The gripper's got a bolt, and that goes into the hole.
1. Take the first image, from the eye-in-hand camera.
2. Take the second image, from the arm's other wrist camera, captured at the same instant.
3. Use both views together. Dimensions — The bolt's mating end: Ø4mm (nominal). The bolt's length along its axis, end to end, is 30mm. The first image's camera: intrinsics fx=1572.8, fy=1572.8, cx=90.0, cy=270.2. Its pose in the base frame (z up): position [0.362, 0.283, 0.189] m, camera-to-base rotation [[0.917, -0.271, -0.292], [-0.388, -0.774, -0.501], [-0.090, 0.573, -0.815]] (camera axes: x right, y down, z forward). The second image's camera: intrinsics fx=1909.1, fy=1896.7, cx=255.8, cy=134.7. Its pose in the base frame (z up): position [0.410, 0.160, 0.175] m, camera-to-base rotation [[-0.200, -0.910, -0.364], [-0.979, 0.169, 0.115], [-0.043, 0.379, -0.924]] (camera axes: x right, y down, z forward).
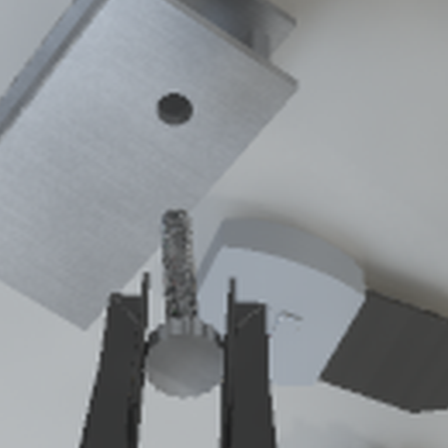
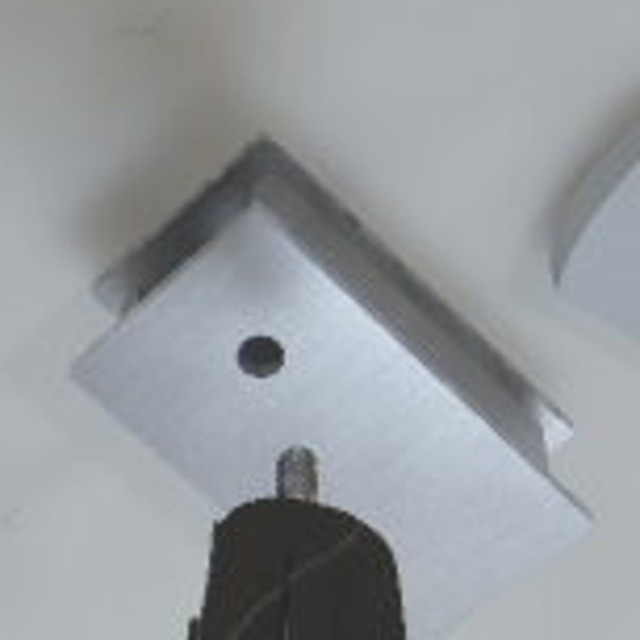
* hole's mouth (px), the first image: x=174, y=109
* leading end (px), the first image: x=175, y=220
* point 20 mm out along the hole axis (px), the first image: x=167, y=186
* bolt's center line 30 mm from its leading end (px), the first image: x=185, y=365
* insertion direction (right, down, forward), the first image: [0.09, -0.57, 0.81]
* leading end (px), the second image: x=297, y=463
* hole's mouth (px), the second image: x=260, y=356
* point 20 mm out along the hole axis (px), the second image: x=252, y=457
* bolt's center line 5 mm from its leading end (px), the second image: x=297, y=488
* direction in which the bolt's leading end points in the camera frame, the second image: [0.03, -0.30, 0.95]
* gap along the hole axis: 21.5 mm
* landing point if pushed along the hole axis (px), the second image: x=302, y=354
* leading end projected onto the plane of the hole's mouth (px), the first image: x=182, y=136
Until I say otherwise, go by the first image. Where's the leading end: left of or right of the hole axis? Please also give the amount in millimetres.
right, 1.5 mm
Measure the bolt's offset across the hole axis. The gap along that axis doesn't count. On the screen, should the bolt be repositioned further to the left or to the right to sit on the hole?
It should be repositioned further to the left.
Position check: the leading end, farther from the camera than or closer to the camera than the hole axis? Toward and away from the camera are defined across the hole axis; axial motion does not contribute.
farther
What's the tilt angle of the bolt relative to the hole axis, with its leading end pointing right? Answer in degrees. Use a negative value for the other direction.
-5
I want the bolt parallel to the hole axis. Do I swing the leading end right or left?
right
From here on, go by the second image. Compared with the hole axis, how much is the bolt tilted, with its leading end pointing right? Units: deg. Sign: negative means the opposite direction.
-1
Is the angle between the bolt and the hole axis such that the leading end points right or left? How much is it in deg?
left, 1°
